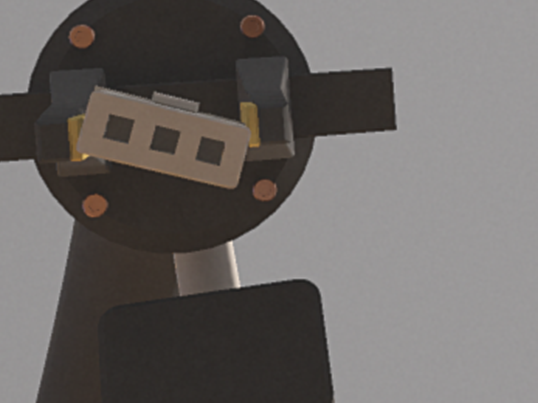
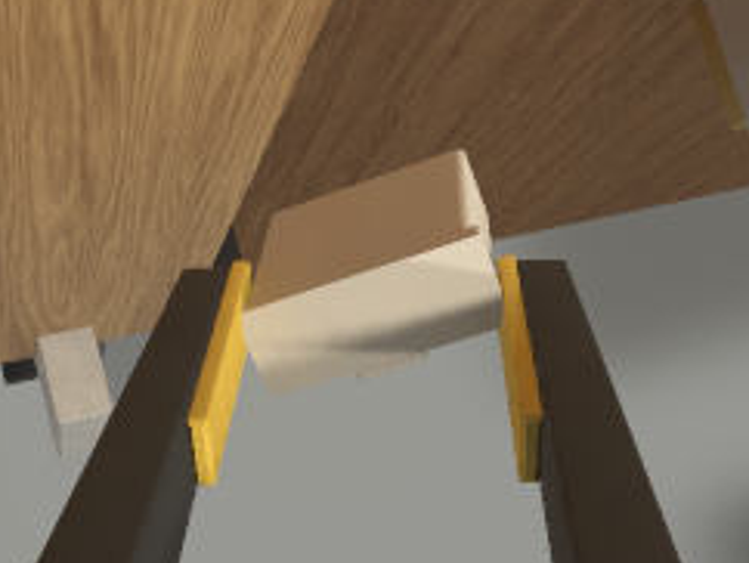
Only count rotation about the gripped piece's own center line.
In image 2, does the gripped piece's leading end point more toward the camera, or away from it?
away
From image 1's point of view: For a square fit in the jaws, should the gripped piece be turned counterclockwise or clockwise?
counterclockwise
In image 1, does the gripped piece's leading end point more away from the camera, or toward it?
toward
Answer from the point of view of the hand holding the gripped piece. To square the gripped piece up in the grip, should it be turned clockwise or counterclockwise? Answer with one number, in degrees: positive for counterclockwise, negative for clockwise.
-18.9
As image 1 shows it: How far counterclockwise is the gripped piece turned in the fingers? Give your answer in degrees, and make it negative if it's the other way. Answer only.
-18.9
